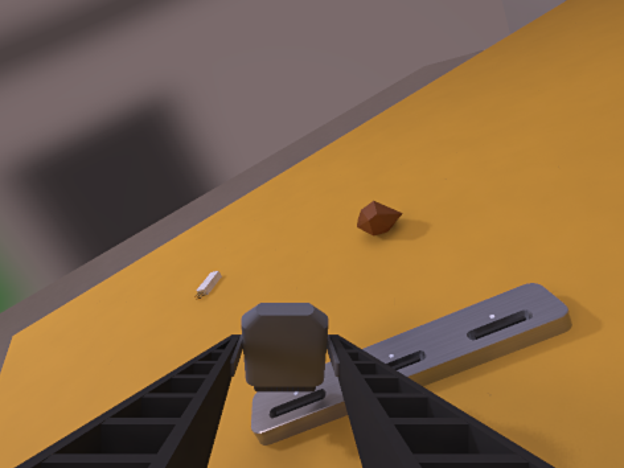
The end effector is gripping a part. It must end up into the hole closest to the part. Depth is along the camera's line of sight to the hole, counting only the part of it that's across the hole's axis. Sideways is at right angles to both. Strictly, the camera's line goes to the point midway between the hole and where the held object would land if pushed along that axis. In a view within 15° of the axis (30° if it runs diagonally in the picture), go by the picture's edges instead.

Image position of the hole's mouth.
[297, 403]
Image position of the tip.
[284, 386]
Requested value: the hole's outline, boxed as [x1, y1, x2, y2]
[269, 389, 325, 417]
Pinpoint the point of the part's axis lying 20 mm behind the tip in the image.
[284, 355]
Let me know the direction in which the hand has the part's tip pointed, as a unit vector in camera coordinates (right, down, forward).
[0.00, 0.83, 0.55]
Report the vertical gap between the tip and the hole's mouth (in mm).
10.1
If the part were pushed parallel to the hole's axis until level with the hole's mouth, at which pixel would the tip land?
[294, 403]
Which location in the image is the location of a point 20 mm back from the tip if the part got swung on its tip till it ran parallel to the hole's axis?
[264, 351]
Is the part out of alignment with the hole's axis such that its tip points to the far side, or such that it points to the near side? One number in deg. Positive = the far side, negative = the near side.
22
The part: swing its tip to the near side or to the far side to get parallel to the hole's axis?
near side
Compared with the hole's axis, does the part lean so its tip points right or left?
left
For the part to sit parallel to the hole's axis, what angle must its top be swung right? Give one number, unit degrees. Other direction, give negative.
-18
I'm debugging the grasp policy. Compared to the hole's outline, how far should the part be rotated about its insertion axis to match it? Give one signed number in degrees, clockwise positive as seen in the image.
-5°
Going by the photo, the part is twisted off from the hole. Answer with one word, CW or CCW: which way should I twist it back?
CCW
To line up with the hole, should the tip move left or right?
right
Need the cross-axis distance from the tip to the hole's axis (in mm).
1.4
